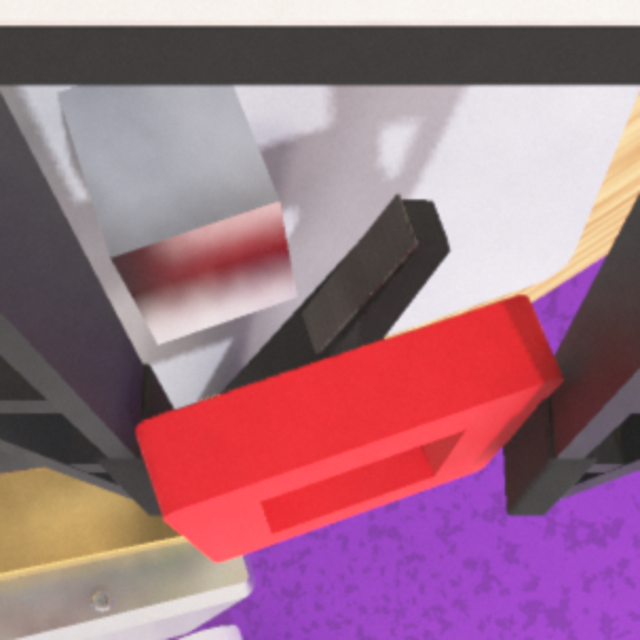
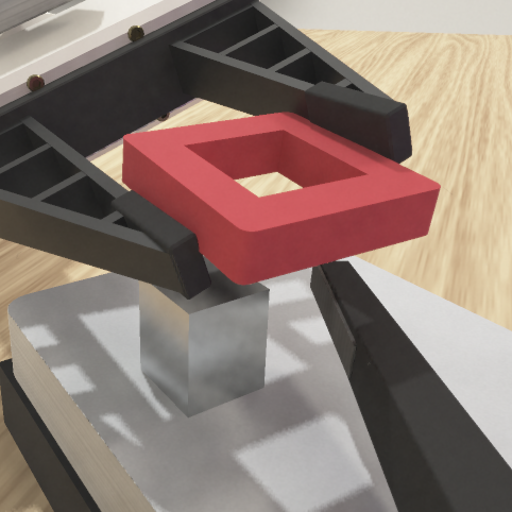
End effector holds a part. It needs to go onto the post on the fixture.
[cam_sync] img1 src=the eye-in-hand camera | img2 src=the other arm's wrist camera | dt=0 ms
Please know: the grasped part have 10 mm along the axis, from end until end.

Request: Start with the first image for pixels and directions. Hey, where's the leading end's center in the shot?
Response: (332, 416)
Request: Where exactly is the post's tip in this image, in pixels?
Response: (213, 279)
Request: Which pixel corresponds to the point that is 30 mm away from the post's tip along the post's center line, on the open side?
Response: (289, 490)
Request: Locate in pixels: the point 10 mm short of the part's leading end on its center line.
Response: (358, 486)
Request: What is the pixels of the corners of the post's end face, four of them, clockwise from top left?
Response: (110, 258), (279, 201), (297, 297), (158, 344)
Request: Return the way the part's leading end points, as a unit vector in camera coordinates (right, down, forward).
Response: [-0.34, -0.93, 0.15]
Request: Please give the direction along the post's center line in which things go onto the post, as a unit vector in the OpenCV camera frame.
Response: [-0.34, -0.90, 0.28]
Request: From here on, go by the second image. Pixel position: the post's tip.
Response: (202, 281)
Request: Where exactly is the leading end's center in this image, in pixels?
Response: (265, 205)
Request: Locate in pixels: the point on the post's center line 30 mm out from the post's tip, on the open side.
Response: (204, 149)
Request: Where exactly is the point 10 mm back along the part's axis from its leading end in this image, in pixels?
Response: (272, 160)
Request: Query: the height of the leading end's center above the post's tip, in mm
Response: 19
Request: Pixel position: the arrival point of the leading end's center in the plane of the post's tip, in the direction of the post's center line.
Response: (261, 289)
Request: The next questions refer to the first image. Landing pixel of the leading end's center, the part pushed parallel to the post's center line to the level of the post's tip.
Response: (286, 297)
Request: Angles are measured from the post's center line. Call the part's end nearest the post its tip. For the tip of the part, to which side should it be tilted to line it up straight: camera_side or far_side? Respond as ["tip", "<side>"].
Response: ["tip", "far_side"]
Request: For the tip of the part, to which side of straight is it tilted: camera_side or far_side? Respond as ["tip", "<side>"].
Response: ["tip", "camera_side"]
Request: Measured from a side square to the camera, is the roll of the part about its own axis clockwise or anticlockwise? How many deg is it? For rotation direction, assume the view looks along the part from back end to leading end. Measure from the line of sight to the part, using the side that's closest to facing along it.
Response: 7 degrees clockwise
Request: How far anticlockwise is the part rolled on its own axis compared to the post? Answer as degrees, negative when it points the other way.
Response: -2
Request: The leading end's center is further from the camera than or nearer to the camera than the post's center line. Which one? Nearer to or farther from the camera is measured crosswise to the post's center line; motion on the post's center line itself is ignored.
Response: Further
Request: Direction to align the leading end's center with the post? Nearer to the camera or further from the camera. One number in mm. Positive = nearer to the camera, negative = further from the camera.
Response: 10
